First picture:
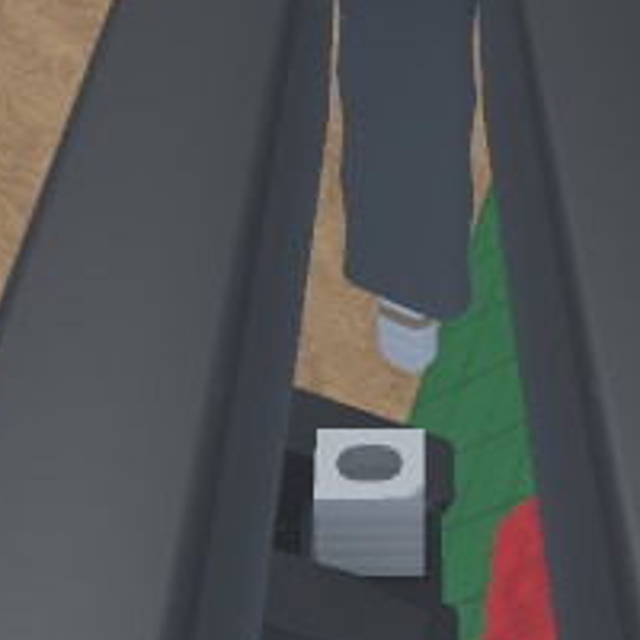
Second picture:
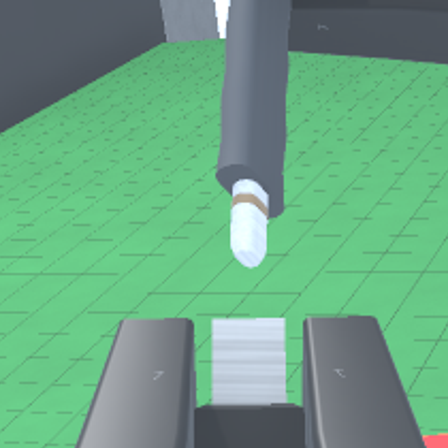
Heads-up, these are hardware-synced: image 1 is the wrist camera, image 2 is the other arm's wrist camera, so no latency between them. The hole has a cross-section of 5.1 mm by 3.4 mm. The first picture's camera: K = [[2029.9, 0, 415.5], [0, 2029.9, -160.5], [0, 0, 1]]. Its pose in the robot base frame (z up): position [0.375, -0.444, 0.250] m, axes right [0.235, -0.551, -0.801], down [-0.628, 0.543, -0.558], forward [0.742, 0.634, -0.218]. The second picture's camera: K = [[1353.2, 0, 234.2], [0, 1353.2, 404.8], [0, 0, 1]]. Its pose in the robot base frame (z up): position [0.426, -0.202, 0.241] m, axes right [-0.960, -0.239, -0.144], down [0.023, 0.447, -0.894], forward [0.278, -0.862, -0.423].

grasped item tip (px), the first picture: [407, 358]
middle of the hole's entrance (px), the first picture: [369, 463]
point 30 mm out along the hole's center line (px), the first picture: [364, 174]
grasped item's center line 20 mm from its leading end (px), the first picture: [406, 166]
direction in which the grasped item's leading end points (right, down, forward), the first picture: [0.00, 0.81, 0.59]
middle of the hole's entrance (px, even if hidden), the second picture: [248, 341]
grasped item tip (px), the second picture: [247, 258]
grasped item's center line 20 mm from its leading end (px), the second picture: [254, 105]
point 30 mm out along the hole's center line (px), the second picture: [246, 98]
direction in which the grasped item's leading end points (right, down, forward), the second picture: [-0.04, 0.88, -0.47]
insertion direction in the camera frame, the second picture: [0.00, 0.88, -0.48]
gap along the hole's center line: 11.6 mm
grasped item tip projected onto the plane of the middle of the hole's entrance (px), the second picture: [248, 357]
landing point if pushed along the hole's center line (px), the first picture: [407, 462]
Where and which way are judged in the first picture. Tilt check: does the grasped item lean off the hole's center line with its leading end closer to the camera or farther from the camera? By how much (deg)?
3° farther
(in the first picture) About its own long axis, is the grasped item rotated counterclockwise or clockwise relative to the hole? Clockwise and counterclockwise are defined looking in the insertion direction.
clockwise
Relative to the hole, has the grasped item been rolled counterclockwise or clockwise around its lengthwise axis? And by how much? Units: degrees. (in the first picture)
29° clockwise
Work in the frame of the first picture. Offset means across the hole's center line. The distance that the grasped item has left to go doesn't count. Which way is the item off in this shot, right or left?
It's off to the right.
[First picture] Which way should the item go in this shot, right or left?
It should go left.
